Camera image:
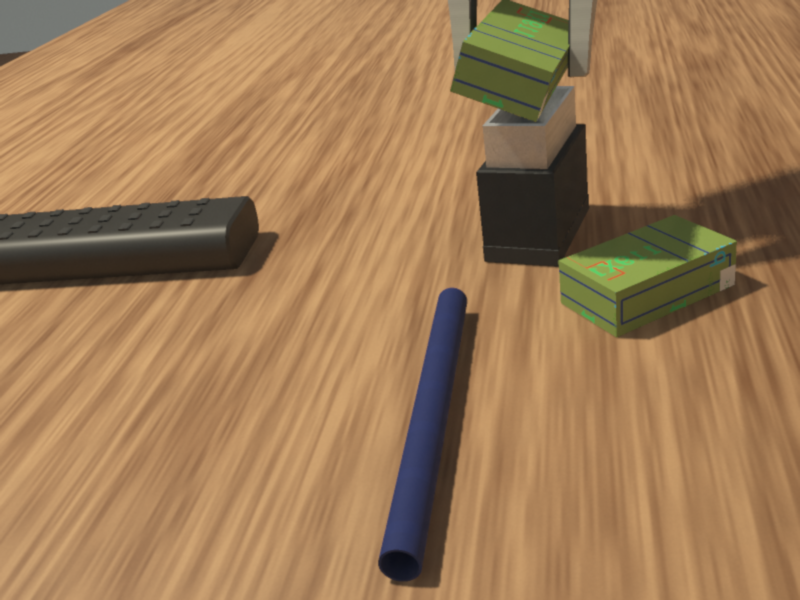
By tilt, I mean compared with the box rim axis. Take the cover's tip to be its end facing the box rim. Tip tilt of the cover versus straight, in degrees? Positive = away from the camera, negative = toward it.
+7.0°

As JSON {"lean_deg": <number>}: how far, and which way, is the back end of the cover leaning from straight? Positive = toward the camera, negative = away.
{"lean_deg": 7.0}

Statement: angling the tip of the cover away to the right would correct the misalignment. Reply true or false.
true

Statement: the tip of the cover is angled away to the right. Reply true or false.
false

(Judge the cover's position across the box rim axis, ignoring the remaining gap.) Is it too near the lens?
Yes

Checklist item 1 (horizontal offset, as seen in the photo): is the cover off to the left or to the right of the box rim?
Left

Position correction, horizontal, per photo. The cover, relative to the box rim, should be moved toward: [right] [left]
Right

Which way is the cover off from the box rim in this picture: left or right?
left

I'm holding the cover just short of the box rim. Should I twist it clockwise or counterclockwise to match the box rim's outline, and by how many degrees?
Clockwise, 3.1 degrees.

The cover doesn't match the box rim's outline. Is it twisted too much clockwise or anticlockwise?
anticlockwise
